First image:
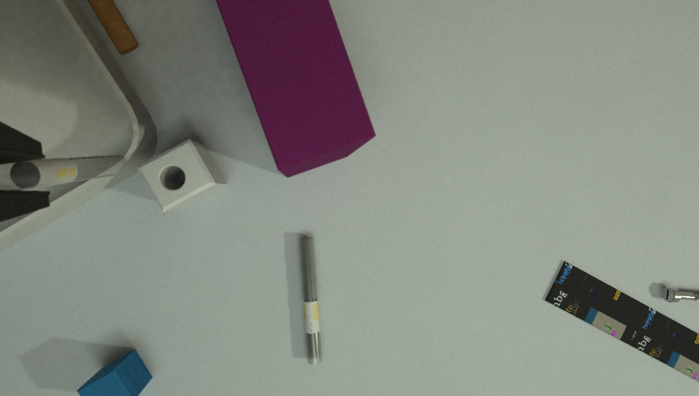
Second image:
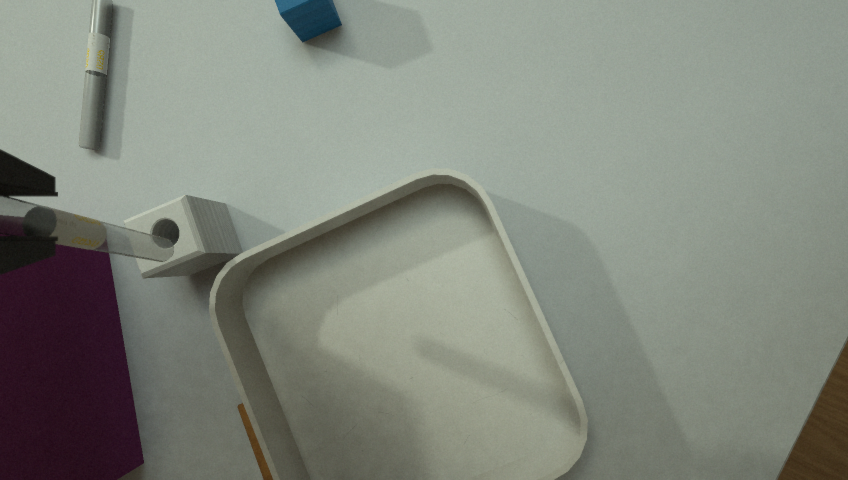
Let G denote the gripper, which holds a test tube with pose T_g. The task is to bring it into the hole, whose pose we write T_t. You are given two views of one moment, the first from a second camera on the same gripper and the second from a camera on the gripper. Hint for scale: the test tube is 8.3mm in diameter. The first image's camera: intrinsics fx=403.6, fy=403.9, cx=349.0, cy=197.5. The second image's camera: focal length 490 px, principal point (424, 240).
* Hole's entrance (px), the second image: (164, 233)

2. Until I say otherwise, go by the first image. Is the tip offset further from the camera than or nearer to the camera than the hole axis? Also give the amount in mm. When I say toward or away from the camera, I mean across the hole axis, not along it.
Further, 15 mm

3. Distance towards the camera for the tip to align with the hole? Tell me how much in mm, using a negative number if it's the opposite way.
15
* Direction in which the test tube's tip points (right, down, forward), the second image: [0.03, 0.14, 0.99]

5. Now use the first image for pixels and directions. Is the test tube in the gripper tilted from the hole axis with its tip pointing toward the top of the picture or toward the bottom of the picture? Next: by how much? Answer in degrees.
Up, 7°

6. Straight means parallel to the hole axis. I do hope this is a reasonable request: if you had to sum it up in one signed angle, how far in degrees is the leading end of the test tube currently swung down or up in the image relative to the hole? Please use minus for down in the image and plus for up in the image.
+7°
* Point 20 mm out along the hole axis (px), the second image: (128, 230)

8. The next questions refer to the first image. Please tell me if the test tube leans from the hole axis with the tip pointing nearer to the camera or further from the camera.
Nearer
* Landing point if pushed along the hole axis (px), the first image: (139, 167)
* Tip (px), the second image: (163, 250)
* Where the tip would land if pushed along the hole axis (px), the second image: (198, 251)
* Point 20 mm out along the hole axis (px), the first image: (157, 176)
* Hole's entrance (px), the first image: (172, 177)
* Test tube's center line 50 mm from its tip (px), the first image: (32, 174)
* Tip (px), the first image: (119, 164)
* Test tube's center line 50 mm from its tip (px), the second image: (49, 225)
